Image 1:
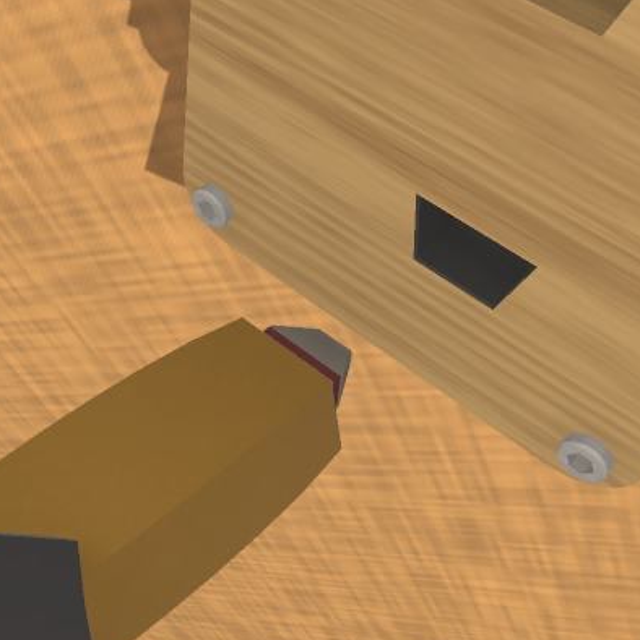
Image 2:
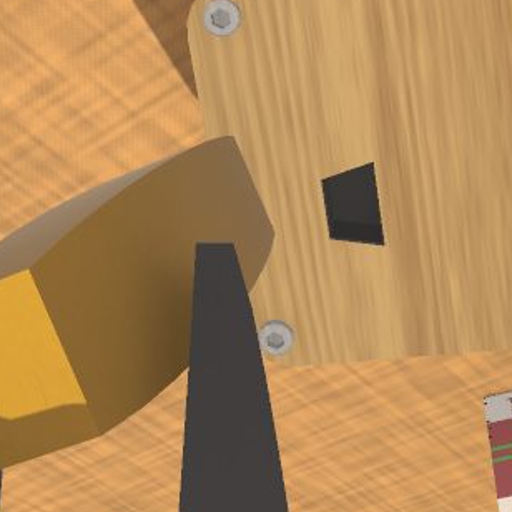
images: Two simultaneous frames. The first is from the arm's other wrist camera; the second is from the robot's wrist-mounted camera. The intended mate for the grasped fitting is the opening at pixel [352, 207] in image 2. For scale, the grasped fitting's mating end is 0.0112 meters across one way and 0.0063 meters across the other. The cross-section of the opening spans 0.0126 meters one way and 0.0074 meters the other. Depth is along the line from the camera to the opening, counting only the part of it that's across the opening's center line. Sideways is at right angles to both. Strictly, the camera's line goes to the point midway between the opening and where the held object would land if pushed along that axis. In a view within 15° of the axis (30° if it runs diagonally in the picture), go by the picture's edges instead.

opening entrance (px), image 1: (463, 257)
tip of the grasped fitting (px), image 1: (336, 349)
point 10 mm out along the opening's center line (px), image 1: (402, 316)
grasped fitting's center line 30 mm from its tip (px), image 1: (119, 510)
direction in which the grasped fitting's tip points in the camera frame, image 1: [0.78, -0.56, 0.27]
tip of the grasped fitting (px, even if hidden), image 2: (231, 187)
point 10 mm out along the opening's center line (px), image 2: (349, 235)
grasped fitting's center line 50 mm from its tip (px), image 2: (82, 310)
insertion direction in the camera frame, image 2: [0.10, -0.25, 0.96]
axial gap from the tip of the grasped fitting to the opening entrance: 6.1 mm
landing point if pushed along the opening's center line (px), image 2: (238, 171)
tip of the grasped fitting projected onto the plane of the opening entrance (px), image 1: (370, 317)
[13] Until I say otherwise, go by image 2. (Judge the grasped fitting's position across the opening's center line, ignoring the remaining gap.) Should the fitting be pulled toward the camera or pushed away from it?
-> pushed
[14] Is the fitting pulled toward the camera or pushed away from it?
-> pulled
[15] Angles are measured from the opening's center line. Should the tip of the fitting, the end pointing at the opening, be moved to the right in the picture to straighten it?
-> No
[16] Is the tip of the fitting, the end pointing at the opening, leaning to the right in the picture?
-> Yes
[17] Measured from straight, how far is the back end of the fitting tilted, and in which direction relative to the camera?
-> 6°, toward the camera
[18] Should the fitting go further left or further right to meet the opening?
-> right
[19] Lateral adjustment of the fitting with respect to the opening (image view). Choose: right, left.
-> Right
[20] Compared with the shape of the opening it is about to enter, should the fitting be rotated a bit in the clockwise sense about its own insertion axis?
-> Yes
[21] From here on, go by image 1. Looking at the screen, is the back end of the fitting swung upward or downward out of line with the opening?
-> upward
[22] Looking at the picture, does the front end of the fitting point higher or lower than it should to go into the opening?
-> lower
